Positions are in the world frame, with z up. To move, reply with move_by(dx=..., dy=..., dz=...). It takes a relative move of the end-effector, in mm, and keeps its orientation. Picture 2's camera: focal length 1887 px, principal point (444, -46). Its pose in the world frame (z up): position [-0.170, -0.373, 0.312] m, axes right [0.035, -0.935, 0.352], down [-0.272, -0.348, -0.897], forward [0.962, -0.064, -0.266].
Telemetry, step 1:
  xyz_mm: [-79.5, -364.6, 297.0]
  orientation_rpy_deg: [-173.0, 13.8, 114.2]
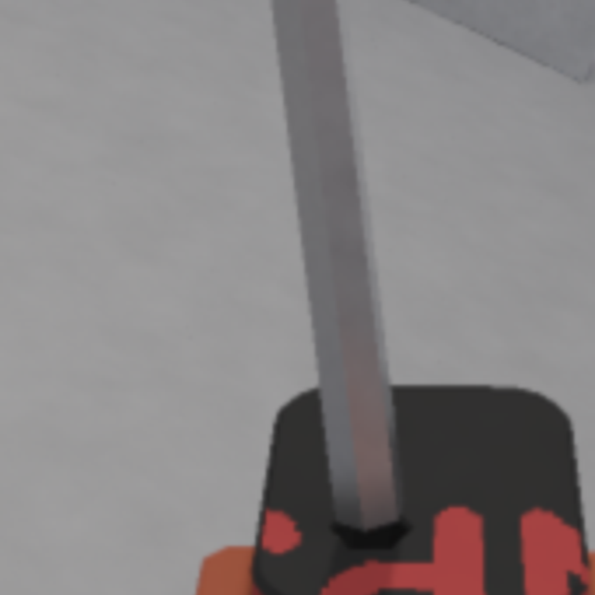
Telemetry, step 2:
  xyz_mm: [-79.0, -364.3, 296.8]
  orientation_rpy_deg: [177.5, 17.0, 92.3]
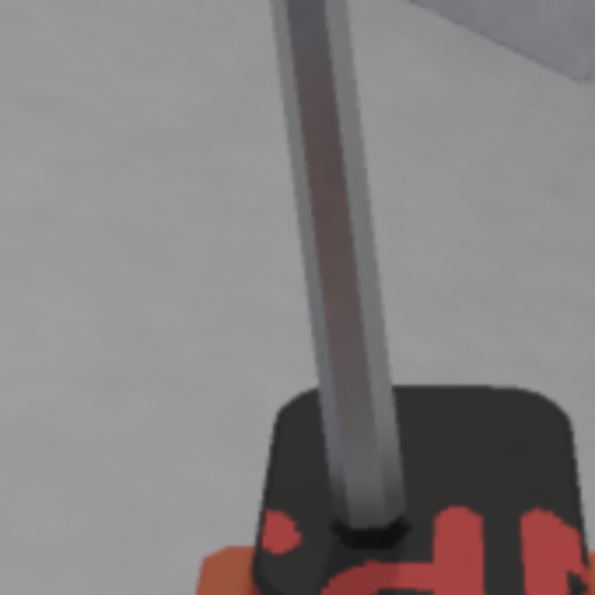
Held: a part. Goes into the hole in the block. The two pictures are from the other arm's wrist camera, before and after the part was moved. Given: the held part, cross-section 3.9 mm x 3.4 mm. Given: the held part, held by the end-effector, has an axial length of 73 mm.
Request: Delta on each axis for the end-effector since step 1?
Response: [0.5, 0.3, -0.2]
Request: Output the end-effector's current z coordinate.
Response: 296.8
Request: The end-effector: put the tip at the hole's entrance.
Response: move_by(dx=0.0, dy=-0.2, dz=-0.7)
